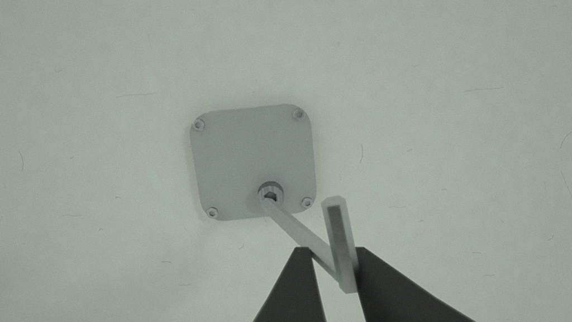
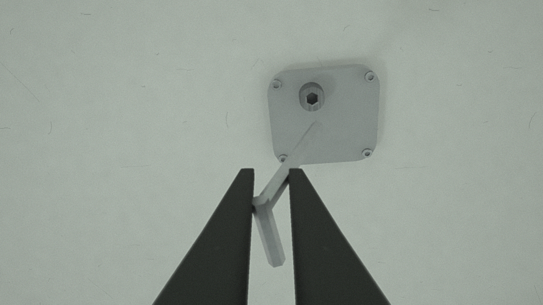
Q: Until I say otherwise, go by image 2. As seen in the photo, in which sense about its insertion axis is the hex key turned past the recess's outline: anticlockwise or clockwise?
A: anticlockwise

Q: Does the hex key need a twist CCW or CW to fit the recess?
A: It needs an 8° twist CW.

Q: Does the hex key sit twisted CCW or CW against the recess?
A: It sits twisted 8° CCW.

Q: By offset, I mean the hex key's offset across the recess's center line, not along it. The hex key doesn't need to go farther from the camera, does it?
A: No, it doesn't.

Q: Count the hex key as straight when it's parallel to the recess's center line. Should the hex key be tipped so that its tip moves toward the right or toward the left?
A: Its tip should move toward the left.

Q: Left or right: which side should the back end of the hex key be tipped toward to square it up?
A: Right
